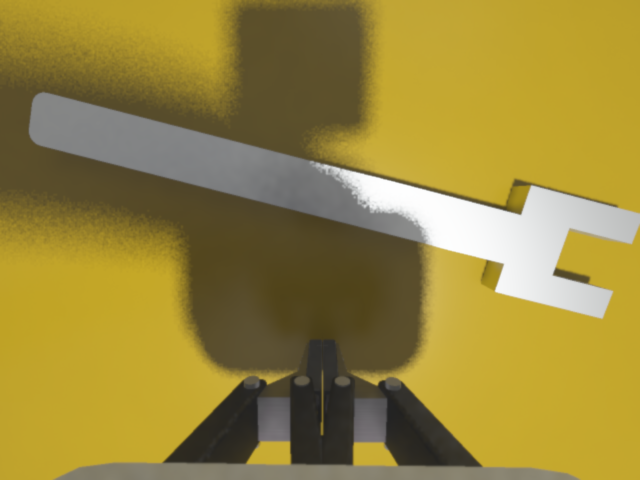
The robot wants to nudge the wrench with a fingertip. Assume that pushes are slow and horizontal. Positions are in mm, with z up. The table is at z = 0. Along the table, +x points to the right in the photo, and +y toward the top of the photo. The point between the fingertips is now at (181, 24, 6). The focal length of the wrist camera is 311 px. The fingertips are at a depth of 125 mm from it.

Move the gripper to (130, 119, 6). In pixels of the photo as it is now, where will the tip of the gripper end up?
(183, 113)

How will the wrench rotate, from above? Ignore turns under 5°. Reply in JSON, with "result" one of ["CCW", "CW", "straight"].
{"result": "CW"}

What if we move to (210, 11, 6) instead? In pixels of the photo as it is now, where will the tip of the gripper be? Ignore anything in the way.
(393, 389)

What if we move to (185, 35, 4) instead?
(333, 332)

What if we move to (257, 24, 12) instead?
(523, 369)

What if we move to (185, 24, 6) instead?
(334, 359)

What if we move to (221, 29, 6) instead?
(423, 347)
